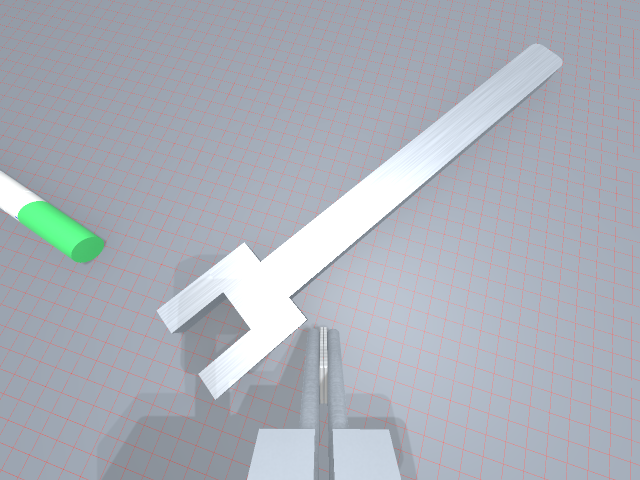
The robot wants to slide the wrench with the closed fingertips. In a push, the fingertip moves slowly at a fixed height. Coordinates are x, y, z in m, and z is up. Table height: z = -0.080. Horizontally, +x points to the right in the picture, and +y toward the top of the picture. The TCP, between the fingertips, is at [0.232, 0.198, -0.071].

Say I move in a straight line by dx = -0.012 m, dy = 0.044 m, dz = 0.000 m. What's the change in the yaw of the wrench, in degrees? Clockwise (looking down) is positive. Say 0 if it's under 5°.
9

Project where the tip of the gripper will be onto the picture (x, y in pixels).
[299, 254]

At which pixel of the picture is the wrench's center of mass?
[377, 198]

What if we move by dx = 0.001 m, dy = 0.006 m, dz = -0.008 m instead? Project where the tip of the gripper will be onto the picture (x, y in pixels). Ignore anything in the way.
[325, 328]
